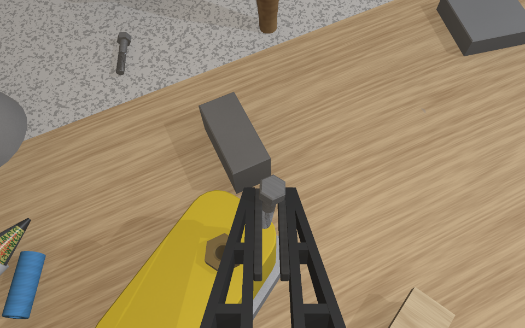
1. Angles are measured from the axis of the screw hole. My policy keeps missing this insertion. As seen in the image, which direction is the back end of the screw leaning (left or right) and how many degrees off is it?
Right, 7 degrees
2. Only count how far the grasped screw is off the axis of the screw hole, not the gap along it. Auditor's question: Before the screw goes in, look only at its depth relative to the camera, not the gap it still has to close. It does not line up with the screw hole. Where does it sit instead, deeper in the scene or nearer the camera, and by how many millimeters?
Deeper in the scene, 3.5 mm
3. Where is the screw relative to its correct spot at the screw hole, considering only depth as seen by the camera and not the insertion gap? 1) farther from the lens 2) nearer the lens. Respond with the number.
1
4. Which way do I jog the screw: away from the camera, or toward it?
toward
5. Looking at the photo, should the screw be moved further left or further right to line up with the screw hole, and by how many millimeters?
Further left, 17.6 mm
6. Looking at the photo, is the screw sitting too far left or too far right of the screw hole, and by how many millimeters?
Too far right, 17.6 mm
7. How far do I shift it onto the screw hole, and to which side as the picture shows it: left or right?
17.6 mm to the left
